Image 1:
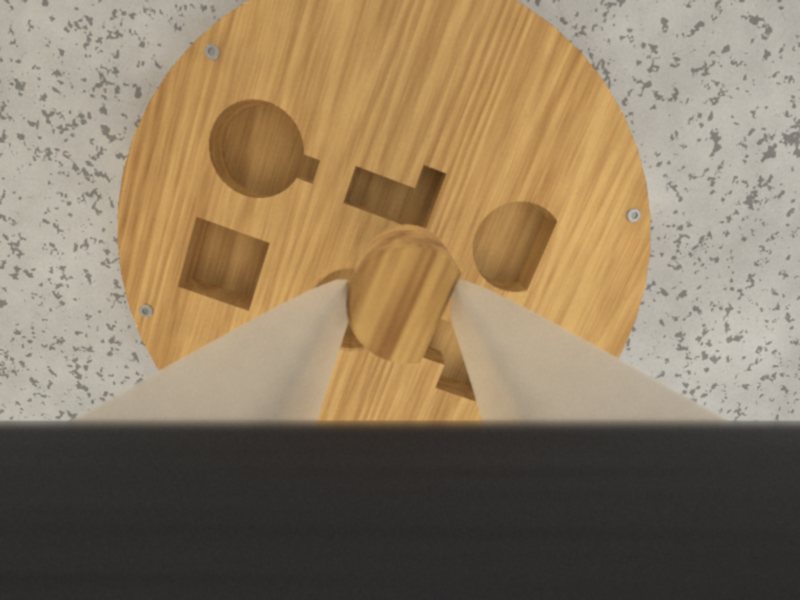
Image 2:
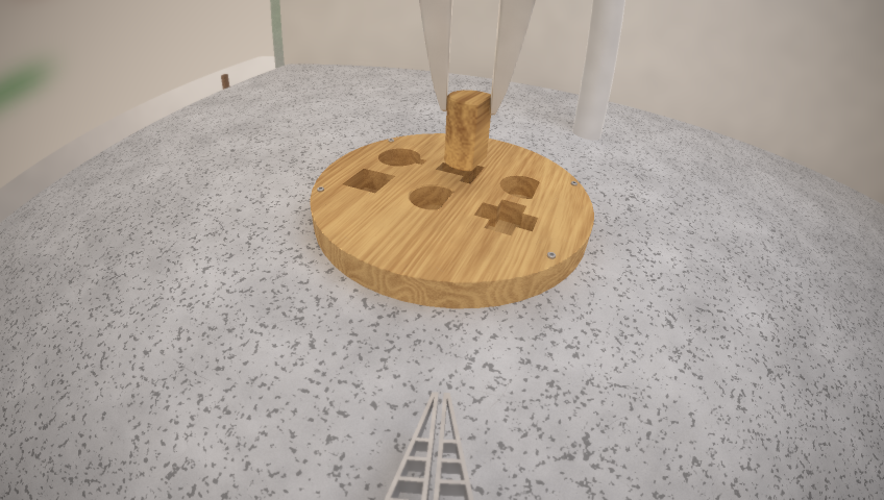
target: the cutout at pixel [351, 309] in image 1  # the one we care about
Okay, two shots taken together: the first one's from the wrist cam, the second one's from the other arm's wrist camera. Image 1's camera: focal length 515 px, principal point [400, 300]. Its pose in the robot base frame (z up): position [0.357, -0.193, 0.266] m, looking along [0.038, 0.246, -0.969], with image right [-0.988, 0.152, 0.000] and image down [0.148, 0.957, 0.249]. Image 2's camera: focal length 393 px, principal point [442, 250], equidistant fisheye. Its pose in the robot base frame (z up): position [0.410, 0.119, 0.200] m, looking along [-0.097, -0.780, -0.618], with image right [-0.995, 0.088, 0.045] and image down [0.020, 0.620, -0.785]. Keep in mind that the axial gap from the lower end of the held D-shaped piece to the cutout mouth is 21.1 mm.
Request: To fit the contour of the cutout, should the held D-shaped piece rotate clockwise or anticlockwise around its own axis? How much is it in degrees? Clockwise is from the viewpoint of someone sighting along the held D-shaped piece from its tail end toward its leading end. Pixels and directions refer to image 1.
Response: Anticlockwise, 3°

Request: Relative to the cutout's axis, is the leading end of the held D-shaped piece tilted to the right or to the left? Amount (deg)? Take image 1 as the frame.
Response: 0°

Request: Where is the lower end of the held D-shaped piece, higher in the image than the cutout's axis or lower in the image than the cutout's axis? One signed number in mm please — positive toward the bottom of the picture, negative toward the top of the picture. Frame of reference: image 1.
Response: -21.5
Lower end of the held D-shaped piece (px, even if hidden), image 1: [406, 271]
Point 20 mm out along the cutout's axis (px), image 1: [346, 323]
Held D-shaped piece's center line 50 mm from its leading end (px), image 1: [408, 304]
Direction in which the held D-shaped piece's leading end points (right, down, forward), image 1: [0.00, -0.25, 0.97]
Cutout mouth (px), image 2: [433, 196]
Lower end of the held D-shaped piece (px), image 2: [467, 161]
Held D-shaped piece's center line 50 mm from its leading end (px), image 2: [472, 99]
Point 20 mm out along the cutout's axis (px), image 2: [434, 172]
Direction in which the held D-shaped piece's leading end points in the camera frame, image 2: [-0.04, 0.78, 0.62]
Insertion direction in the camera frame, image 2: [-0.04, 0.78, 0.62]
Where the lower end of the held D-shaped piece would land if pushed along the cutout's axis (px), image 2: [465, 185]
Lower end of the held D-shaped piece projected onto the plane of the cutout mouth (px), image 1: [405, 261]
